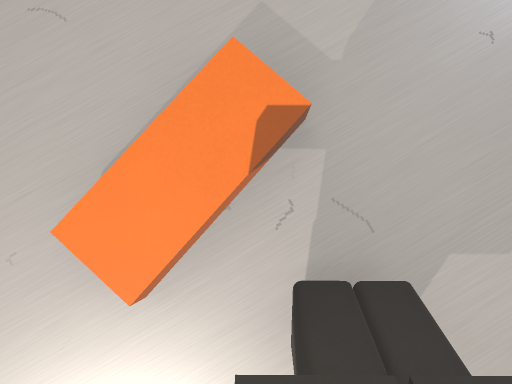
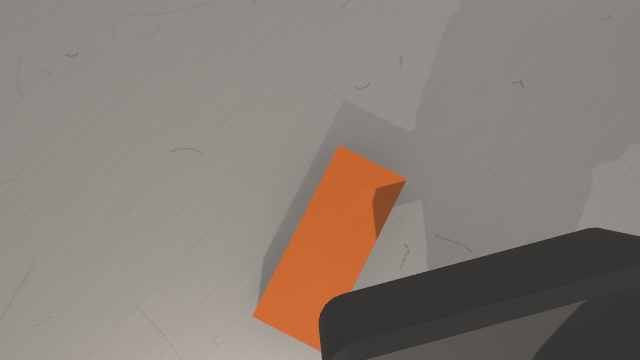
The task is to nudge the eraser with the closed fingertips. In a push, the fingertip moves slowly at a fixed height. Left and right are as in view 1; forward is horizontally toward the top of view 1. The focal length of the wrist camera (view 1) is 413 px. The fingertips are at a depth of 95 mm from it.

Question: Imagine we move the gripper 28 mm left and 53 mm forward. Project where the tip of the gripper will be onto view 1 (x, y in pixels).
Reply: [230, 90]

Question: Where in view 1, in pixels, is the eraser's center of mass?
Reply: [187, 171]

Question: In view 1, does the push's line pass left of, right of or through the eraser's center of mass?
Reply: Right of it

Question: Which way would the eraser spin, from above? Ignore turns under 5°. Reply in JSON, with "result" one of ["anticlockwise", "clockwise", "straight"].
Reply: {"result": "anticlockwise"}
